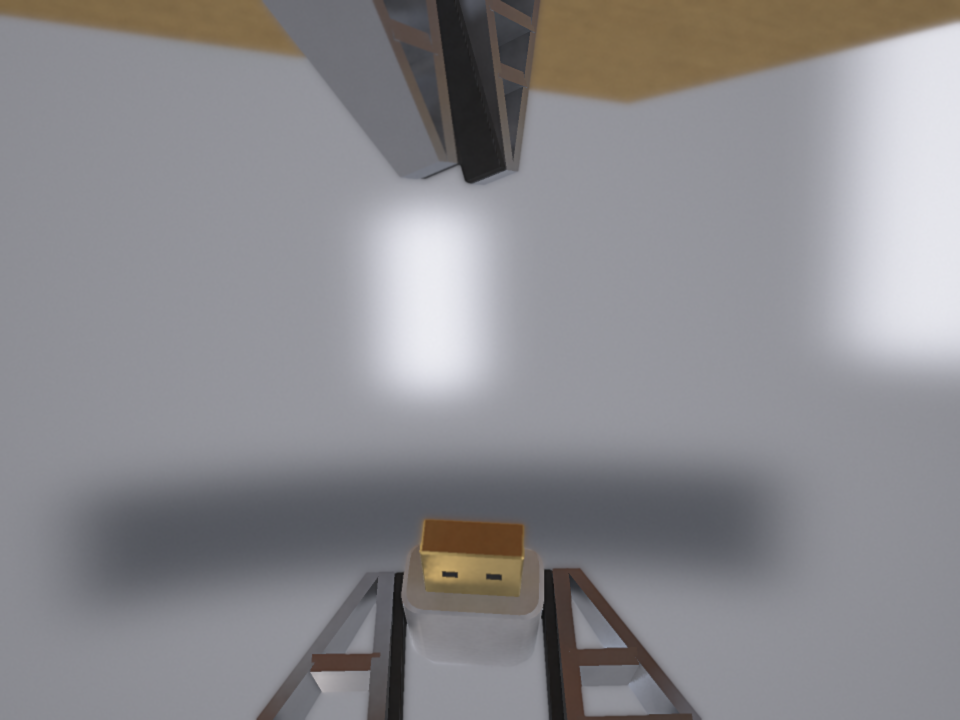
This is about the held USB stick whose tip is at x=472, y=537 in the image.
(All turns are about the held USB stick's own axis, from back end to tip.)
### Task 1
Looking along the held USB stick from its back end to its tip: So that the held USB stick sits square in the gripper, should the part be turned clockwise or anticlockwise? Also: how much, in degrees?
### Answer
Clockwise, 5°
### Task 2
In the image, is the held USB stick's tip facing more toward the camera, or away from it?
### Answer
Toward
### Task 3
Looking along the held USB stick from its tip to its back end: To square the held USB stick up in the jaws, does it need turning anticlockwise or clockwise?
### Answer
Anticlockwise
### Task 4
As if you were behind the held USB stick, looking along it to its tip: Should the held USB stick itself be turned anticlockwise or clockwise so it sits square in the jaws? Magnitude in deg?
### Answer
Clockwise, 5°
